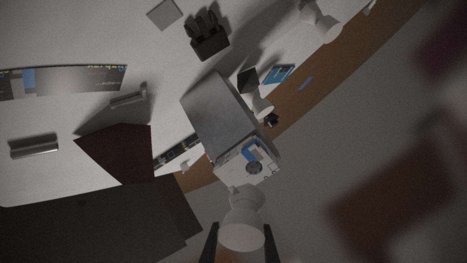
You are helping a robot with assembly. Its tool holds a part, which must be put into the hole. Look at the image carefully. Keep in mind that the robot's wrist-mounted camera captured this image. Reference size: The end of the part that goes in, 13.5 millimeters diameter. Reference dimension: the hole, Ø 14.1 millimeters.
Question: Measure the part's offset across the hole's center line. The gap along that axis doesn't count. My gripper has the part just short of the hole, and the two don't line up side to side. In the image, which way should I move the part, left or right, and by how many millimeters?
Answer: Right, 5 mm

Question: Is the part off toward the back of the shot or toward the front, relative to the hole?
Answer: Toward the back

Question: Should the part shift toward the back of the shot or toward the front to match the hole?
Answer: Toward the front

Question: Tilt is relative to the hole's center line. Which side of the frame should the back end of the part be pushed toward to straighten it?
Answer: Right

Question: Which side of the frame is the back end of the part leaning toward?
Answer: Left

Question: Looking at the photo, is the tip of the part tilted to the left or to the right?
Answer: To the right.
